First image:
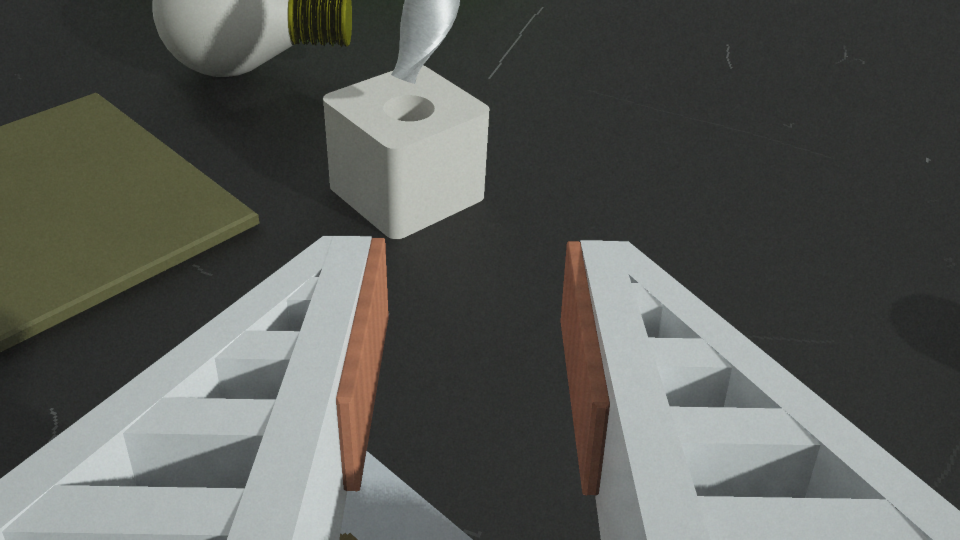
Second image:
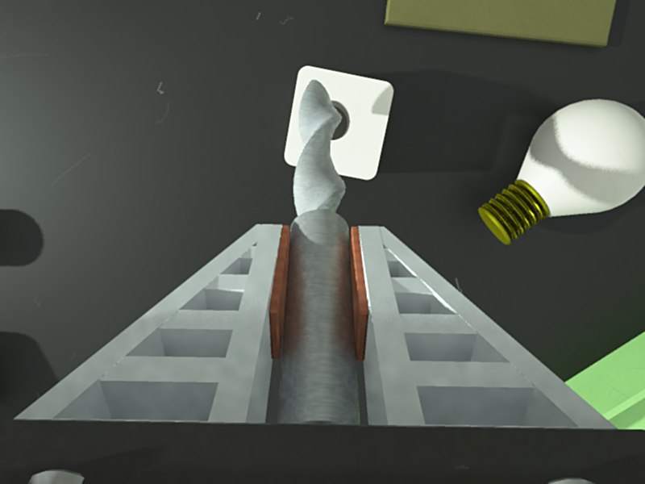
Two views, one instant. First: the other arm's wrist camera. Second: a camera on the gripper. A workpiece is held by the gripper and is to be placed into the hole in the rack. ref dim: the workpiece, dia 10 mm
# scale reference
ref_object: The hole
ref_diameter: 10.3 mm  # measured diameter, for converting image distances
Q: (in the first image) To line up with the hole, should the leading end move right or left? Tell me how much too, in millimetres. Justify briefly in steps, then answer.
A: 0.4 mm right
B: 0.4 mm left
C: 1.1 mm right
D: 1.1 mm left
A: Leading end at [403, 79], hole at [409, 108]
Gap along the axis ≈ 9.6 mm
Pushed straight in, it lands at [403, 123]
Its miss has a component of 5.5 px left
Scale that way ≈ 5.06 px/mm
Offset = 5.5 / 5.06 = 1.1 mm
Answer: C

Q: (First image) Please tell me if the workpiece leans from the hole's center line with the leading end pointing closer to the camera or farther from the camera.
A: Closer

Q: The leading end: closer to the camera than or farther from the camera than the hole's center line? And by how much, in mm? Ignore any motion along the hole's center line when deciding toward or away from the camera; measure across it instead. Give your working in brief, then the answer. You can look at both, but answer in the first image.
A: Leading end at [403, 79], hole at [409, 108]
Gap along the axis ≈ 9.6 mm
Pushed straight in, it lands at [403, 123]
Its miss has a component of 15.1 px closer to the camera
Scale that way ≈ 2.63 px/mm
Offset = 15.1 / 2.63 = 5.7 mm
Answer: Closer, 5.7 mm
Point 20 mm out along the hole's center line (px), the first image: [408, 13]
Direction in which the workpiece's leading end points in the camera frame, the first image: [-0.38, 0.90, 0.21]
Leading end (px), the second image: [320, 97]
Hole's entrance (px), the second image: [331, 120]
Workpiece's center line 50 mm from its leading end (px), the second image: [319, 247]
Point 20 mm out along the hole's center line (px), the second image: [333, 116]
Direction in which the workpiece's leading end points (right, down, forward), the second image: [0.00, -0.71, 0.70]
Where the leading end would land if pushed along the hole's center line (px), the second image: [320, 100]
